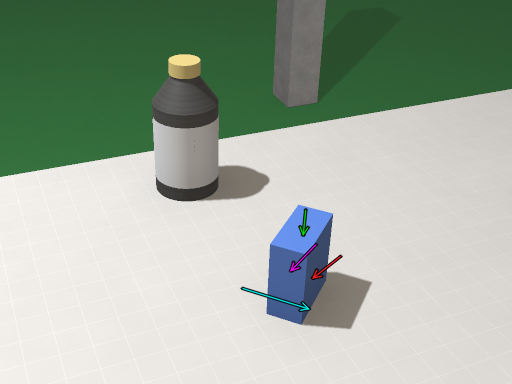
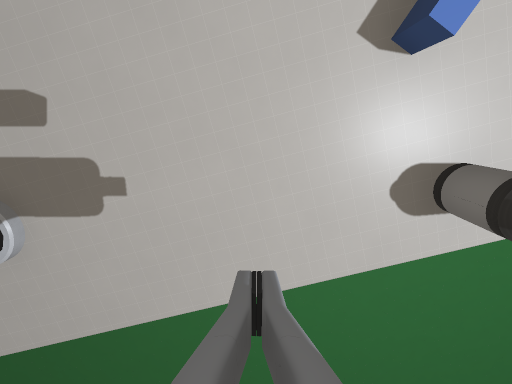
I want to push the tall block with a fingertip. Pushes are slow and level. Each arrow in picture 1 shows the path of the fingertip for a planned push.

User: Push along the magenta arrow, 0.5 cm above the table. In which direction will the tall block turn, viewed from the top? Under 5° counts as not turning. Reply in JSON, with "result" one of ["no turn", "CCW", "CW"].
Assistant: {"result": "CCW"}
